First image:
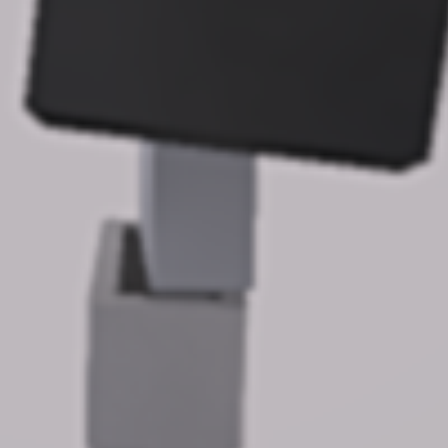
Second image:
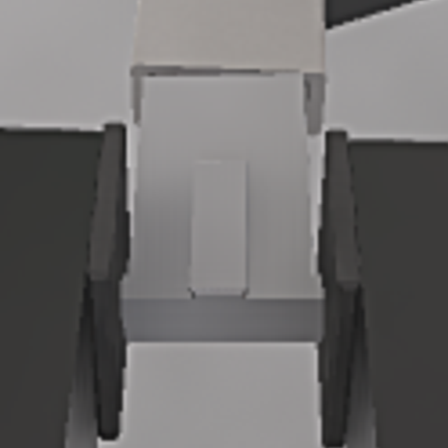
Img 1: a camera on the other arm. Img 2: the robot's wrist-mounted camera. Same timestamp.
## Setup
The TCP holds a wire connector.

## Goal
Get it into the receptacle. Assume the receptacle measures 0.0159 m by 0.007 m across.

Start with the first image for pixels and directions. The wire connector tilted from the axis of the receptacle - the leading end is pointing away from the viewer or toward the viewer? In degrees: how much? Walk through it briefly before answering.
Leading end at (192, 254)
10 mm back along its center line: (194, 114)
If it were straight, that would be at (196, 113)
The difference has a component of 0.6 px toward the viewer
At about 3.11 px/mm, that's 0.6 / 3.11 = 0.2 mm
Its rear end leans asin(0.2 / 10) = 1° that way, so its leading end points away from the viewer
So: 1° away
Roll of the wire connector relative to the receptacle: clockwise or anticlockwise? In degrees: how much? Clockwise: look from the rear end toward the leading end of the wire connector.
5° anticlockwise
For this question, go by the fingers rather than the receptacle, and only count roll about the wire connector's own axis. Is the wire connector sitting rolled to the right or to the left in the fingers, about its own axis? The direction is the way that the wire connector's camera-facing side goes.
Right
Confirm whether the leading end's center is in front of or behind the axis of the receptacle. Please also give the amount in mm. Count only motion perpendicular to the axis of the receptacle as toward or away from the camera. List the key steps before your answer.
The first image: leading end at (192, 254), receptacle at (169, 259)
The second image: leading end at (225, 93), receptacle at (227, 100)
Let g be the gap along the axis, d the offset away from the first image's camera, and s the offset to the right in the first image
s ≈ 1.6 mm
In the first image it looks 0.4 mm out along the axis: 0.95 g + 0.3 d = 0.4
In the second image it looks -0.2 mm across the axis (right is positive): -1.0 d = -0.2
Solving: g = 0.4 mm, d = 0.2 mm
So: 0.2 mm behind
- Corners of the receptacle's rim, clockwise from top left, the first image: (123, 224), (216, 227), (222, 299), (113, 295)
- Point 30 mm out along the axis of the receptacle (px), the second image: (215, 434)
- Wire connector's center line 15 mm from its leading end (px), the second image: (223, 244)
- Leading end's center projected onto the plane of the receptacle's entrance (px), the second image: (225, 90)
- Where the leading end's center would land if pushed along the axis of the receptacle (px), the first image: (192, 259)
